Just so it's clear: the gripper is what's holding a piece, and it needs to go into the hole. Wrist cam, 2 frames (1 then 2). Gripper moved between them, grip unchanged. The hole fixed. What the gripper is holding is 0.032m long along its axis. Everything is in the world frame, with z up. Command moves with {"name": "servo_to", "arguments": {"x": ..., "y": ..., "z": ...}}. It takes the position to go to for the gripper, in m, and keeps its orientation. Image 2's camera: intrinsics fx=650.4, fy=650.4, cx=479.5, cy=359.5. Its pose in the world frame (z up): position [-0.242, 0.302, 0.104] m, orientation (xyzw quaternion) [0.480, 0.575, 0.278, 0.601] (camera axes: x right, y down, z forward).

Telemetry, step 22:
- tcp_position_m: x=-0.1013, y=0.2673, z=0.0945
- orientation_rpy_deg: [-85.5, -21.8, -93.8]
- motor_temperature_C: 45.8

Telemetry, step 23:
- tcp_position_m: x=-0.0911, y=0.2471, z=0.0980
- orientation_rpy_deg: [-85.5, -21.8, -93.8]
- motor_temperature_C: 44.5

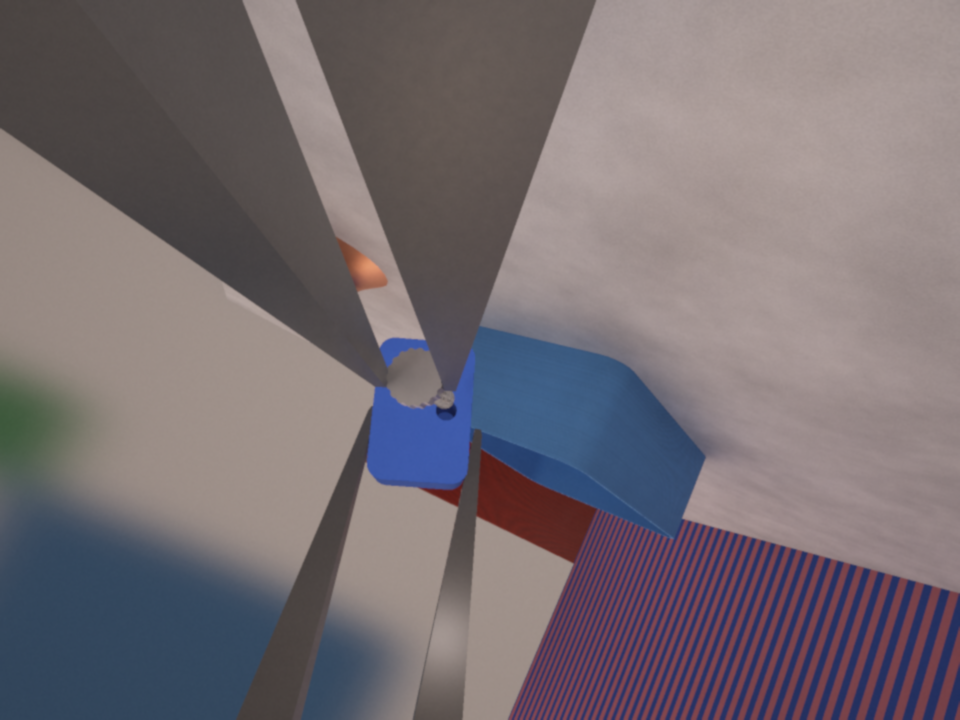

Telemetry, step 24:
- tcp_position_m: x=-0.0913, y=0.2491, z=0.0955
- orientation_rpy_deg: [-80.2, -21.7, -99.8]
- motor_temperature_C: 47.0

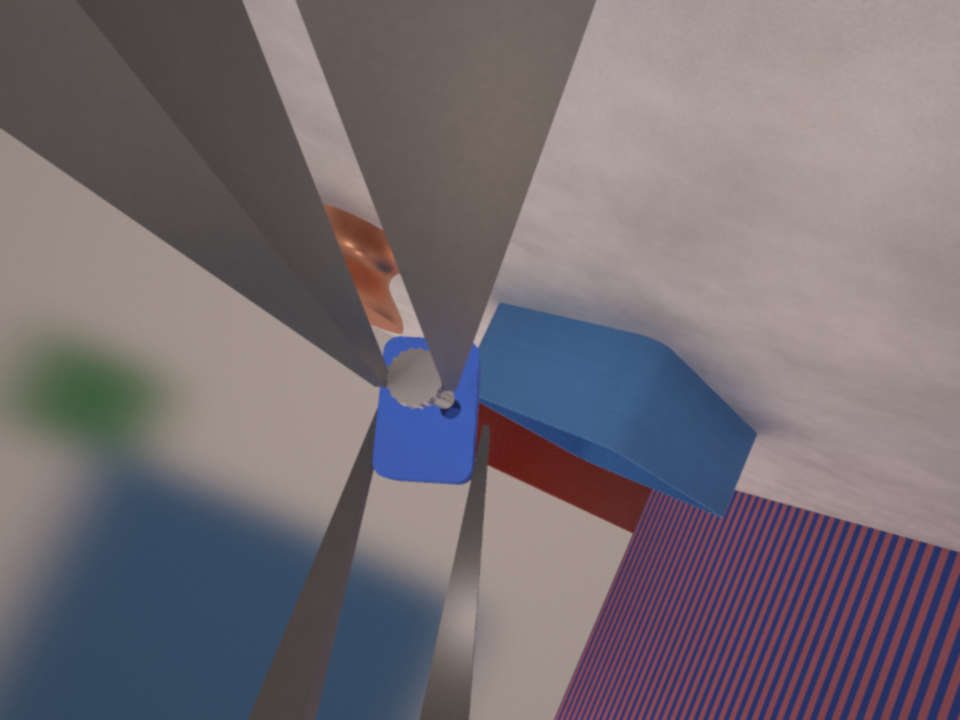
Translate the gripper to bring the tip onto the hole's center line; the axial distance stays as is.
{"name": "servo_to", "arguments": {"x": -0.0912, "y": 0.2502, "z": 0.0961}}

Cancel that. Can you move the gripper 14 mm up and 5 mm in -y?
{"name": "servo_to", "arguments": {"x": -0.0913, "y": 0.2441, "z": 0.1095}}

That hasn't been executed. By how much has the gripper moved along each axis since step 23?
x=-0.0002, y=0.0020, z=-0.0025
